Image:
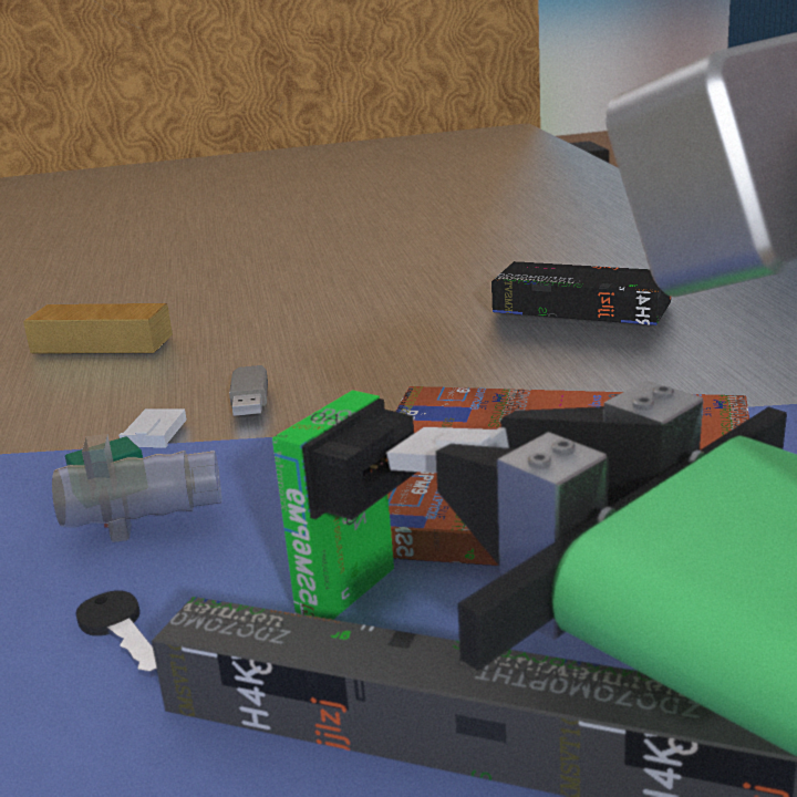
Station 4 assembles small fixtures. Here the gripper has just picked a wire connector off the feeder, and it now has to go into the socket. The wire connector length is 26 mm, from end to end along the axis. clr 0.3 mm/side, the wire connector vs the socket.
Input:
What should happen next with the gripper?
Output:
Tilt the wire connector's rear end 8.7° toward the bottom of the picture and 5.1° further from the camera, pivoting on its leading end. Move the wire connector 6.6 mm toward the bottom of the picture and 4.2 mm further from the camera. Then guide it straight in.
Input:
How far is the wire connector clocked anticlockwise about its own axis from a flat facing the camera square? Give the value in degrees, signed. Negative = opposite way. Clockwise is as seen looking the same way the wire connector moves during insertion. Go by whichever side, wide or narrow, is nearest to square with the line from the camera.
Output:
+24.9
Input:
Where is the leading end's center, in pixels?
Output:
(407, 447)
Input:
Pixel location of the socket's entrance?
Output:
(383, 466)
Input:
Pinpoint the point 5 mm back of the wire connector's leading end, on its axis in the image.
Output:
(421, 448)
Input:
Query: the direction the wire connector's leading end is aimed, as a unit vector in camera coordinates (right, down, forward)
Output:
[-0.80, -0.01, 0.60]
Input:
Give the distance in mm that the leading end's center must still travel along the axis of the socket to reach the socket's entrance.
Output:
8.7 mm
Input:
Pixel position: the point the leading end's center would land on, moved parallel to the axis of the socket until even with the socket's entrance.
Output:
(381, 441)
